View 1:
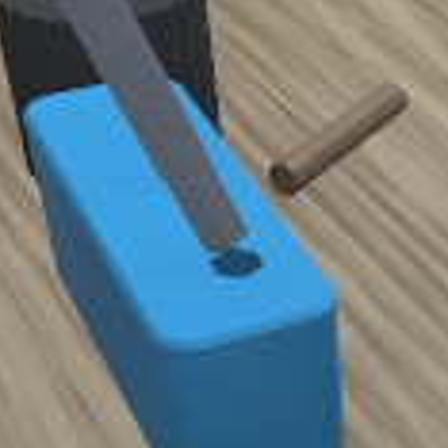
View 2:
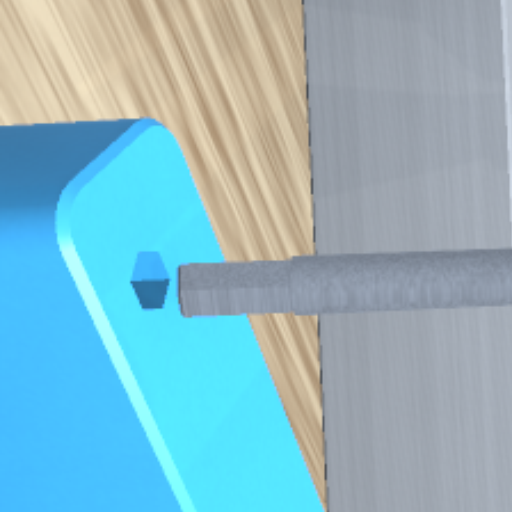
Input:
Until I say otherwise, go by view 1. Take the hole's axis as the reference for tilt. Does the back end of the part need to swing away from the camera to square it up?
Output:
No

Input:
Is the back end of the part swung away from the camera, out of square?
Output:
Yes

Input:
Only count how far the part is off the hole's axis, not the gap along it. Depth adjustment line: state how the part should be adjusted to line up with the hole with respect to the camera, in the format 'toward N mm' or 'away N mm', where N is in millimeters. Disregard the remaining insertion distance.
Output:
toward 1 mm

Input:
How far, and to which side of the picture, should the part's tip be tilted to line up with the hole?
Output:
21° to the left

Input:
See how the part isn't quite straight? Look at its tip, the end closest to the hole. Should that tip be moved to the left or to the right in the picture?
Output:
Left

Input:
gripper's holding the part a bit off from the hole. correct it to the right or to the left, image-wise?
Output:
to the right

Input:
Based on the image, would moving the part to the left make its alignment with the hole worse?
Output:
Yes
